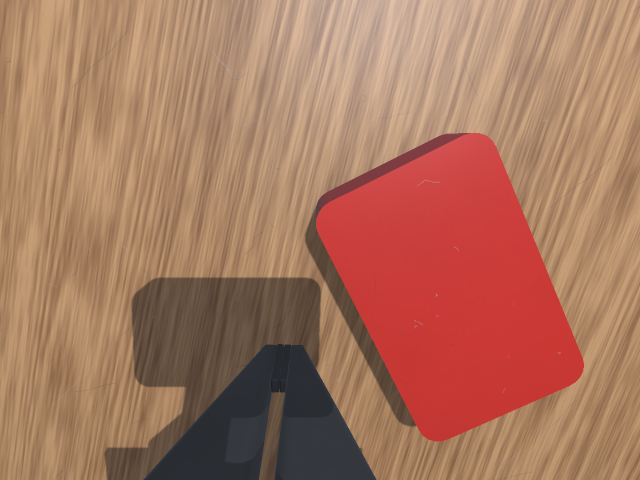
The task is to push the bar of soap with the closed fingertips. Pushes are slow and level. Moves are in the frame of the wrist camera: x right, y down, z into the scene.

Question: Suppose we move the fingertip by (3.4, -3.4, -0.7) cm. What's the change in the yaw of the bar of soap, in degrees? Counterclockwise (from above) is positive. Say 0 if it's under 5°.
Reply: -23

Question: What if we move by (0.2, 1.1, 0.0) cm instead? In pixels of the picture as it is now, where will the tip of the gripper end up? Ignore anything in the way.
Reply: (289, 380)
